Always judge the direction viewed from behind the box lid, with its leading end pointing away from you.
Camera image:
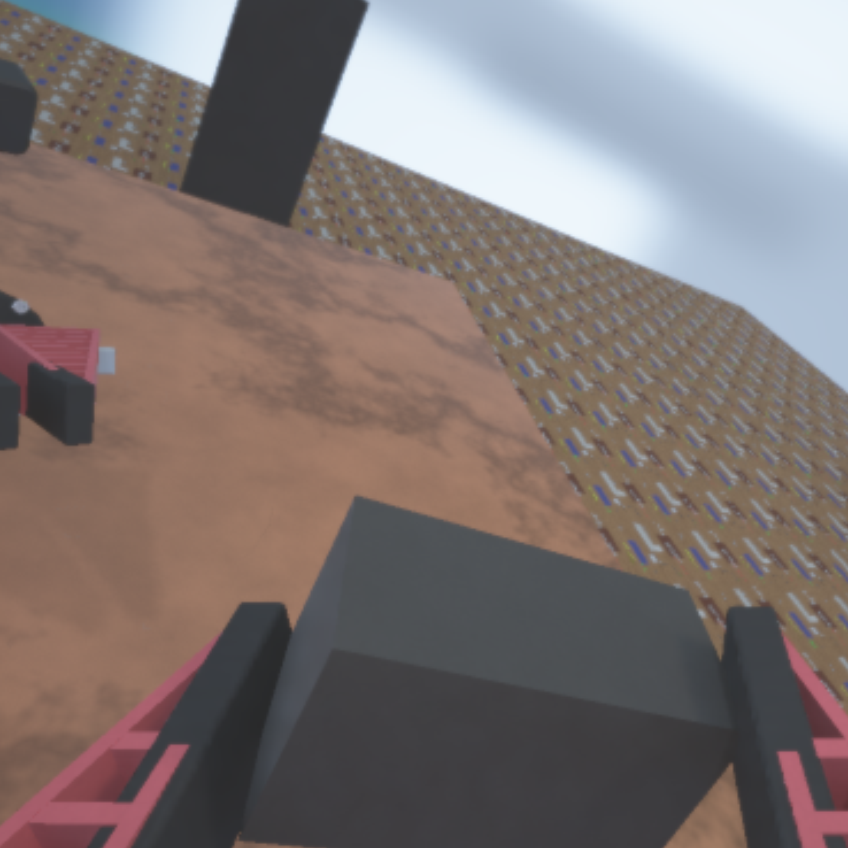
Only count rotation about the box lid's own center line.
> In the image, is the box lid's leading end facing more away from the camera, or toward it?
away
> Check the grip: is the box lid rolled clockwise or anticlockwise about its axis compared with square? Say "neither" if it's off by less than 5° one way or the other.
clockwise
